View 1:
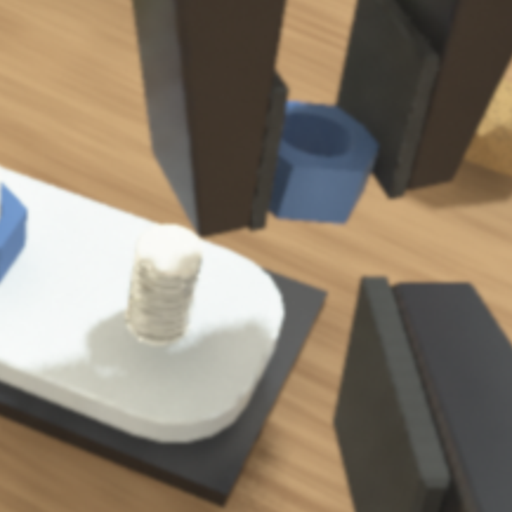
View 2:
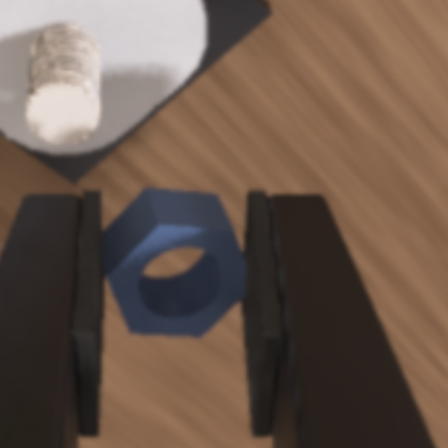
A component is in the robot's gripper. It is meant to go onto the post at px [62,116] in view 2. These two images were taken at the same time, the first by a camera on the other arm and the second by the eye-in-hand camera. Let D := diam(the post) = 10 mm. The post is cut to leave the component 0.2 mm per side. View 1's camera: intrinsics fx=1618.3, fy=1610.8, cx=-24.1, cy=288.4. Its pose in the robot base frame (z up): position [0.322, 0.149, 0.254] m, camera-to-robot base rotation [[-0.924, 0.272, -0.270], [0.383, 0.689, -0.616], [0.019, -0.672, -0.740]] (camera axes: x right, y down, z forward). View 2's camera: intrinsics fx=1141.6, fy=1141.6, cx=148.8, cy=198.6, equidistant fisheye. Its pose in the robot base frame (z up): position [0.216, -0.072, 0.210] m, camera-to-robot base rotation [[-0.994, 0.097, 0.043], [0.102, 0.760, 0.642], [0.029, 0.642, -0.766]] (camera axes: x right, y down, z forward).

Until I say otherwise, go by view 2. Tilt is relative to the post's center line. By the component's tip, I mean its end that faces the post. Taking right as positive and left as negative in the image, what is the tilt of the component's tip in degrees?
-9°

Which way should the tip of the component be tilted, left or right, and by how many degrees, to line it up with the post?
Right, 9 degrees

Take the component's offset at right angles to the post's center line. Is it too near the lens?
No

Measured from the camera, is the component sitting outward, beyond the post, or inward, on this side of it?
Outward

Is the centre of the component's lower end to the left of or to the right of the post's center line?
right

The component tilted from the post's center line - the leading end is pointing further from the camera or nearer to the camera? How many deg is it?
7° further
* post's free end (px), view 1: [169, 247]
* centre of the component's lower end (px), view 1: [297, 187]
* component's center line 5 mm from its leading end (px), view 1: [307, 156]
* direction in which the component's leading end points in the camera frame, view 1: [-0.14, 0.78, 0.61]
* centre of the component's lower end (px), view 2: [166, 243]
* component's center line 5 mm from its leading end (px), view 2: [175, 266]
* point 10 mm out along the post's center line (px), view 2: [59, 163]
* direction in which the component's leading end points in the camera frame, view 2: [-0.20, -0.53, 0.82]
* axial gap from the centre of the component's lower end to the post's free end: 1.61 cm
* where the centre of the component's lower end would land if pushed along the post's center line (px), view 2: [161, 163]
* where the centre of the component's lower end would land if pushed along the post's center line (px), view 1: [278, 269]

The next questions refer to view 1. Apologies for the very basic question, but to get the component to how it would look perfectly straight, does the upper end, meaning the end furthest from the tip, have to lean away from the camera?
No

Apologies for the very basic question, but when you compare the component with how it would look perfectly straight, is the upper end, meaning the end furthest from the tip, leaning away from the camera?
Yes

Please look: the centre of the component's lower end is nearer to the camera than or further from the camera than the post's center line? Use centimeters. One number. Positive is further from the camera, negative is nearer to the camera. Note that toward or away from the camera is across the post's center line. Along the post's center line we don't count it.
-0.05
